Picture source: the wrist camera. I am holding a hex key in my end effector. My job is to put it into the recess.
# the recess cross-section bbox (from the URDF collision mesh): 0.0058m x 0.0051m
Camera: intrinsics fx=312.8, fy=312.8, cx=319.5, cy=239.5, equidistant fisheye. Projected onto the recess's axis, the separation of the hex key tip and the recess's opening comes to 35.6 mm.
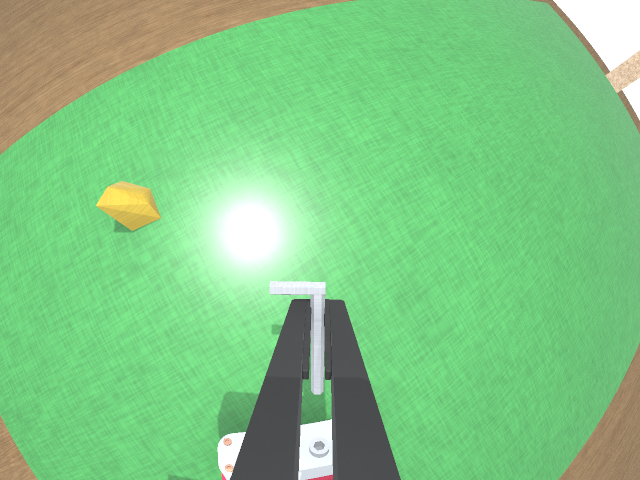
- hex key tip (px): (317, 391)
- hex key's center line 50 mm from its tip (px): (317, 285)
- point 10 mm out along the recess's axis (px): (319, 436)
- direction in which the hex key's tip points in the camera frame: [-0.01, 0.97, 0.25]
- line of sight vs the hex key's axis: 48 deg
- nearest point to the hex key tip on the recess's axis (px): (320, 408)
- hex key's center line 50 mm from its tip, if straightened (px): (318, 299)
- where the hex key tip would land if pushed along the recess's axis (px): (316, 430)
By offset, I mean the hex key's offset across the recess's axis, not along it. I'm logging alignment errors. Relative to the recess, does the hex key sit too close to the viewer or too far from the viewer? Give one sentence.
It sits too far from the viewer.
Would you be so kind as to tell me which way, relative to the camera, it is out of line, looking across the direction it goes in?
Away from the camera
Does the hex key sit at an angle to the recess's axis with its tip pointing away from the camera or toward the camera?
toward
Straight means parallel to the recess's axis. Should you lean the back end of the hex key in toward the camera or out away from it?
toward
